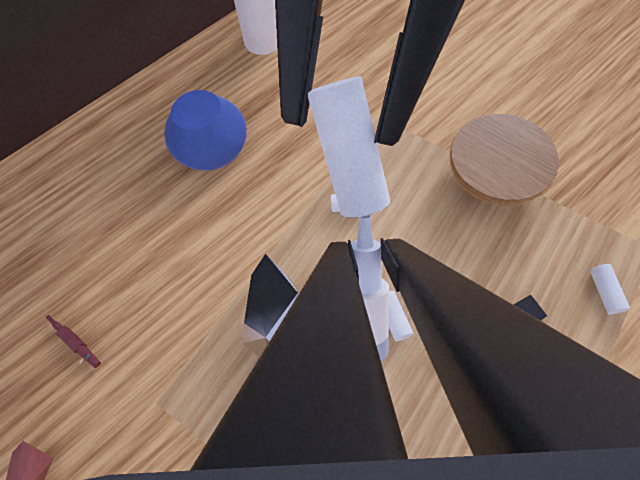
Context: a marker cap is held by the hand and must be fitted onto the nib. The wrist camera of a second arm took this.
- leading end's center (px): [365, 207]
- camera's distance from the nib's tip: 15.1 cm
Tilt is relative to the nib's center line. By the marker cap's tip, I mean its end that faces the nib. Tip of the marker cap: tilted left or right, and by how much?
Right by 13°
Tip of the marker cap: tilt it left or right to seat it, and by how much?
Left by 13°
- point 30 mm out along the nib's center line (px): [364, 123]
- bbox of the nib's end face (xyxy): [359, 214, 370, 218]
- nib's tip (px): [364, 216]
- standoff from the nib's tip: 2.6 mm
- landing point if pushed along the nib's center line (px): [365, 214]
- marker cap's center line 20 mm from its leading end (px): [350, 148]
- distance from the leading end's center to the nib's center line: 1.6 mm
